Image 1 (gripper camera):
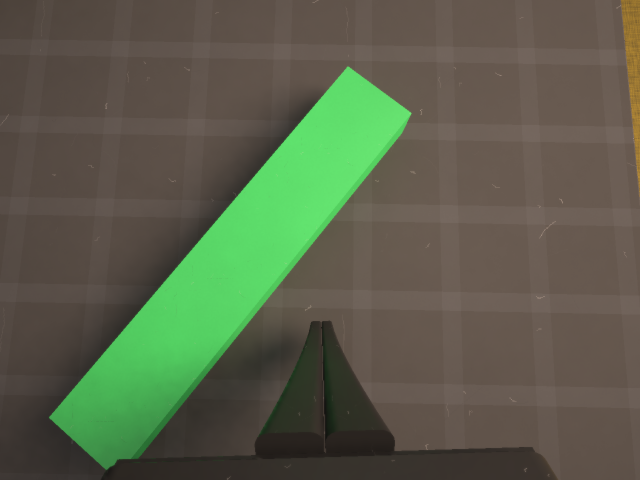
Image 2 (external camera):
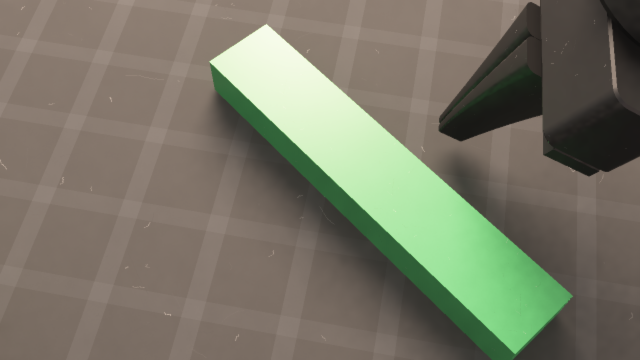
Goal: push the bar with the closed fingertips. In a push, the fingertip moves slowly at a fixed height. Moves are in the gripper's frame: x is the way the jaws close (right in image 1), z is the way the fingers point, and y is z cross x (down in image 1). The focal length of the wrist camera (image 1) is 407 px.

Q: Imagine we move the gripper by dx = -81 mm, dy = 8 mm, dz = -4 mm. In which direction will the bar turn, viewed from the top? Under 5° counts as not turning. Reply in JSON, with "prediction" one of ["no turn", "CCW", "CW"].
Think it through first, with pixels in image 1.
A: The push goes from [321, 333] to [135, 360].
In image 1, it goes mostly left.
The center of mass is at [244, 259].
The push's line passes below the center of mass.
Pushing left, below the center of mass, turns it clockwise.
Answer: {"prediction": "CW"}

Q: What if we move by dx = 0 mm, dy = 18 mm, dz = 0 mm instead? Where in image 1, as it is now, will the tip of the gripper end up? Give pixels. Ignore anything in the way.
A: [322, 367]

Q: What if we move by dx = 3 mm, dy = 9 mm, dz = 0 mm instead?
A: [327, 349]
